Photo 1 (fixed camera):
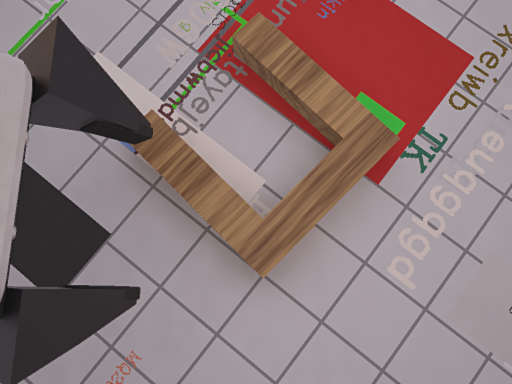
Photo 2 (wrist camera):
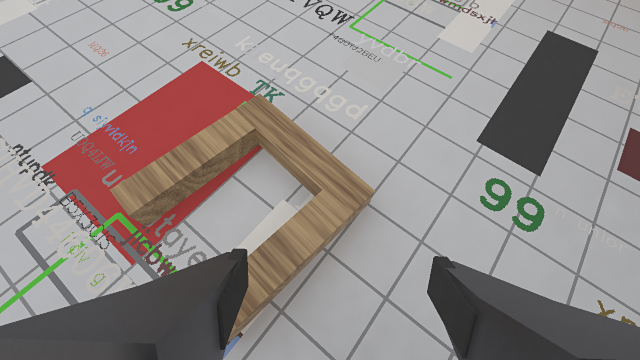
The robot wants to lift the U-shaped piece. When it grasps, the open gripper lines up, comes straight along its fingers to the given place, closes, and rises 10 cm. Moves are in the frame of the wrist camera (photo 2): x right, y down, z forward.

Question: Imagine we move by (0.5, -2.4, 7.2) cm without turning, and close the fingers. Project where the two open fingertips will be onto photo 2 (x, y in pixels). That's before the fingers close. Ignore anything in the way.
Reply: (285, 194) and (393, 198)

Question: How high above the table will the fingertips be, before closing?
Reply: 2.2 cm

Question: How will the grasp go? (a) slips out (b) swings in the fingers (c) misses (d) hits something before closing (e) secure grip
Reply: a

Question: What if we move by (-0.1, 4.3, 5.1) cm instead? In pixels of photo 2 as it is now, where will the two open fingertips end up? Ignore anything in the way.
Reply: (270, 315) and (392, 319)

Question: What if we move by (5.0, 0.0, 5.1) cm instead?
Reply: (359, 238) and (481, 243)

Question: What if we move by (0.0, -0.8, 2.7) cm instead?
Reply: (262, 232) and (407, 238)

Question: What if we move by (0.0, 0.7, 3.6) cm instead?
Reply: (266, 259) and (401, 264)

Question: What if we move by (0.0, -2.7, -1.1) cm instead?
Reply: (239, 199) and (442, 208)
